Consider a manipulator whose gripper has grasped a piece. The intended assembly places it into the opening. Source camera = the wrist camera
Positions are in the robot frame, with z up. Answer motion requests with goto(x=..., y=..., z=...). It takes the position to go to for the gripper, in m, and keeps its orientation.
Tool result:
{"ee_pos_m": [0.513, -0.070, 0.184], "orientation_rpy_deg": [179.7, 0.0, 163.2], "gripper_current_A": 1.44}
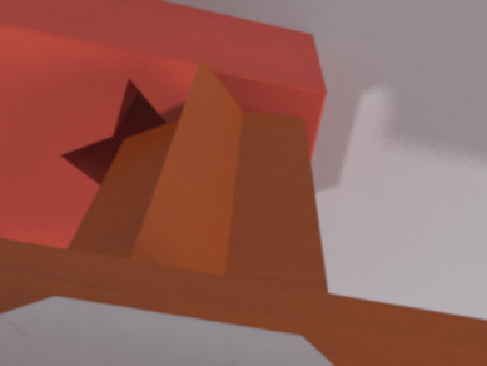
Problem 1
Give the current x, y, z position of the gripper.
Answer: [0.513, -0.070, 0.184]
